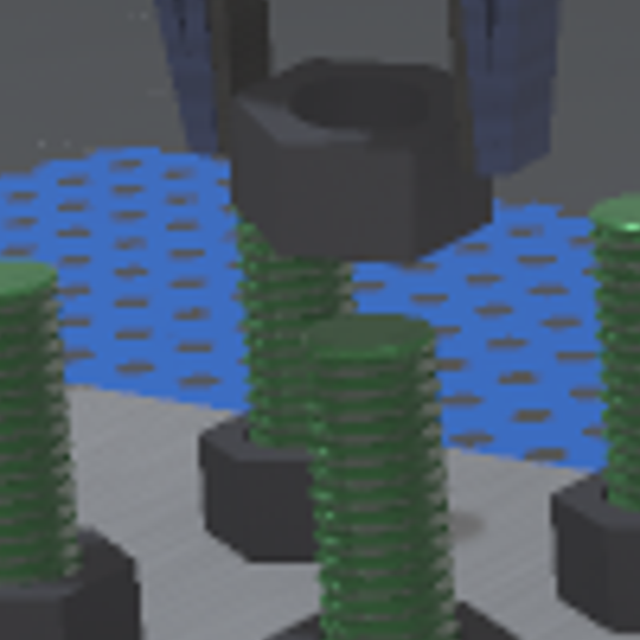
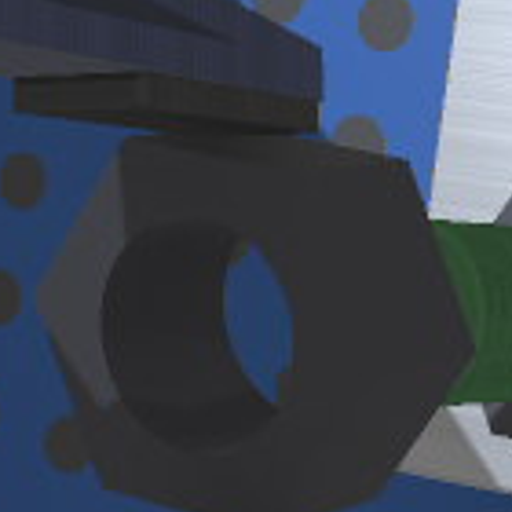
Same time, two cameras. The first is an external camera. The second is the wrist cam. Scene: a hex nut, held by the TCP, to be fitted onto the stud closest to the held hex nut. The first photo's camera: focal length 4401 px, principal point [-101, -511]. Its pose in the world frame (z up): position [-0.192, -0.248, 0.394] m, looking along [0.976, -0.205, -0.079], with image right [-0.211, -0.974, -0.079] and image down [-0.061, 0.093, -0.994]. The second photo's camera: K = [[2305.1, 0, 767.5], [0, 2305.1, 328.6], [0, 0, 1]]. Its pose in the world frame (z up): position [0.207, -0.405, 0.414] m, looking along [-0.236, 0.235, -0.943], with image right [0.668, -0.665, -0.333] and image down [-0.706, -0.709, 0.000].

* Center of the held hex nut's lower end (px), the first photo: [360, 216]
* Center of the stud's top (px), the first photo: [368, 330]
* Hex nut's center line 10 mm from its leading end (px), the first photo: [361, 105]
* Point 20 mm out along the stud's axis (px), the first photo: [351, 99]
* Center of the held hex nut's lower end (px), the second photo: [313, 311]
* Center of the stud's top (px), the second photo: [396, 312]
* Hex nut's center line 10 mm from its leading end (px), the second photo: [197, 335]
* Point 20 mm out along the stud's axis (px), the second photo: [210, 309]
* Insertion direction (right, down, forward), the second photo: [0.33, 0.00, 0.94]
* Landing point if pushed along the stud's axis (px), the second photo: [399, 312]
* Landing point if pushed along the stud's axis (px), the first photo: [369, 330]
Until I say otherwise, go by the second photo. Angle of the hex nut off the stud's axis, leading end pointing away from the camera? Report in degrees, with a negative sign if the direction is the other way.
-6
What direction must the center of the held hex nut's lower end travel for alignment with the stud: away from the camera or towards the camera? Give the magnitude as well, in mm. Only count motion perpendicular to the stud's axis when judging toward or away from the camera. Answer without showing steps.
0 mm
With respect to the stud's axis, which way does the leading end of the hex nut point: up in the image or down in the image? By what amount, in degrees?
Up, 8°
